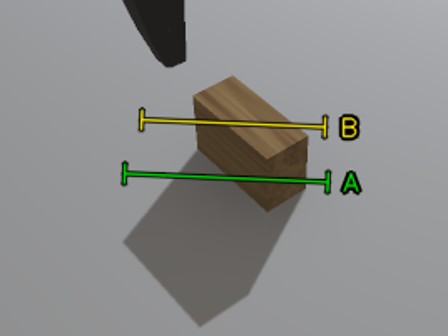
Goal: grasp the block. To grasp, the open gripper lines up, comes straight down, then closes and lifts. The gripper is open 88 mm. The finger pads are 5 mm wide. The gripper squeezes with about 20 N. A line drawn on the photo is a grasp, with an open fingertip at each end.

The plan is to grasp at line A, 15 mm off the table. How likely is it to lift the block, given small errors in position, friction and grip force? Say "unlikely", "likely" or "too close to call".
unlikely
